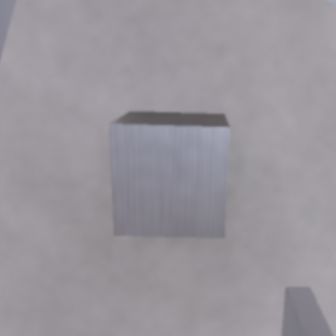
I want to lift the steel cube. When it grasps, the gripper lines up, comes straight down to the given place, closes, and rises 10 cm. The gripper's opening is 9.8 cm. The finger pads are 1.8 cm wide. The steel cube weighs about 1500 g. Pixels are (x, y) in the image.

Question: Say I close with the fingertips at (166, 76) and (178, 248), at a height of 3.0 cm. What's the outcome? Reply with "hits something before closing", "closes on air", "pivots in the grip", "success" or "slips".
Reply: success
